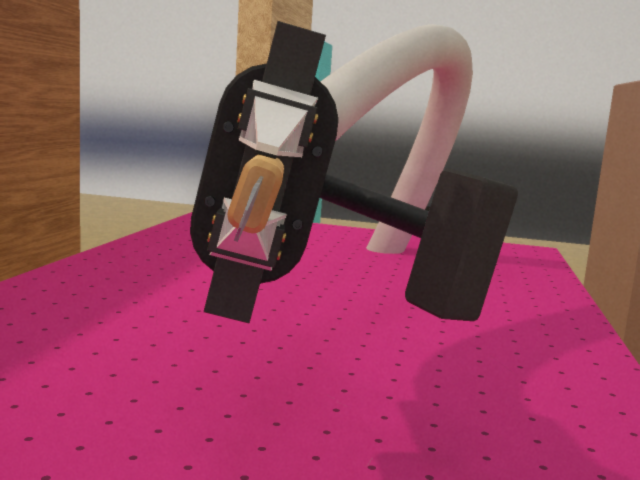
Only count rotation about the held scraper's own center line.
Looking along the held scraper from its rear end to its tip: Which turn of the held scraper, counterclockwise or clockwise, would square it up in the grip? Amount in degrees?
Clockwise, 5°
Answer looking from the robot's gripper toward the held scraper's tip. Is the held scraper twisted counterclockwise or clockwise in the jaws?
Counterclockwise
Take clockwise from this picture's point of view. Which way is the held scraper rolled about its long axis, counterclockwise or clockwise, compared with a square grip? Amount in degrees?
Clockwise, 5°
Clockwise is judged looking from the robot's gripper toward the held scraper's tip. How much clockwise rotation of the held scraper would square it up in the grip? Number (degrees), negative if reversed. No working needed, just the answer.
5
